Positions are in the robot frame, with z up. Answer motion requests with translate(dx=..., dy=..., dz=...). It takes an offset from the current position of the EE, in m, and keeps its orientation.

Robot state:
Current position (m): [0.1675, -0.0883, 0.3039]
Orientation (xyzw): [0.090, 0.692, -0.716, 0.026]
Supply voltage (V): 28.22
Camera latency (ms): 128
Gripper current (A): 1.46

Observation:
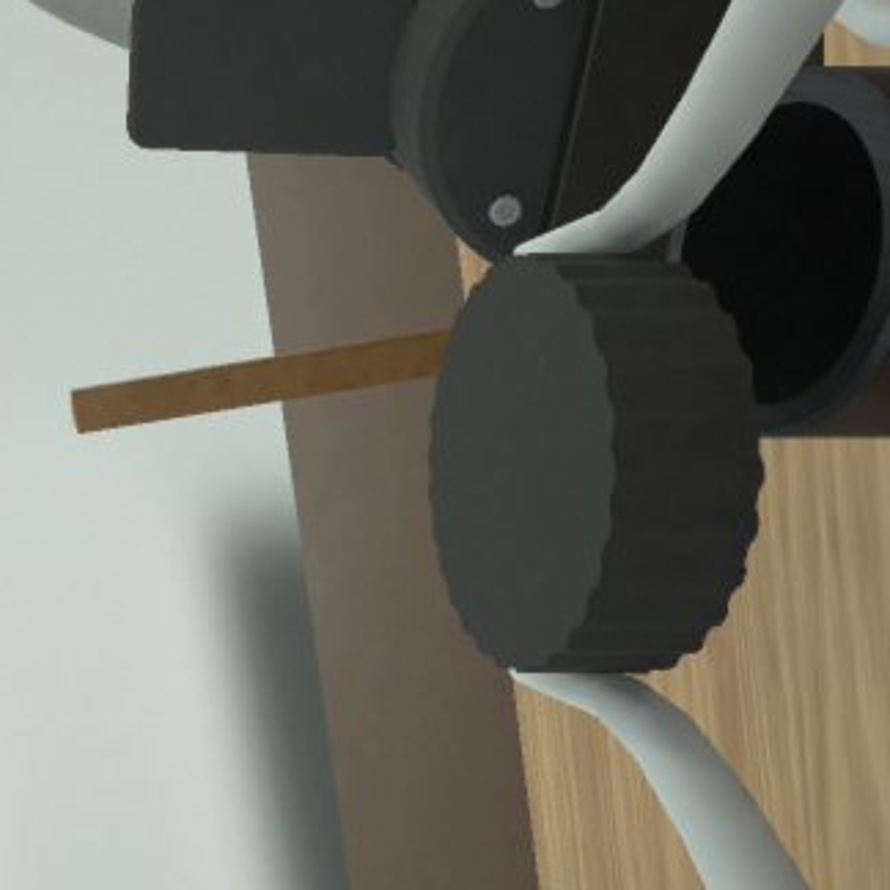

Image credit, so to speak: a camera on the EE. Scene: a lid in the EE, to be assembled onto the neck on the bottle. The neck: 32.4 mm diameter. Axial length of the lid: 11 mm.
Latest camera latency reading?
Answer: 128 ms
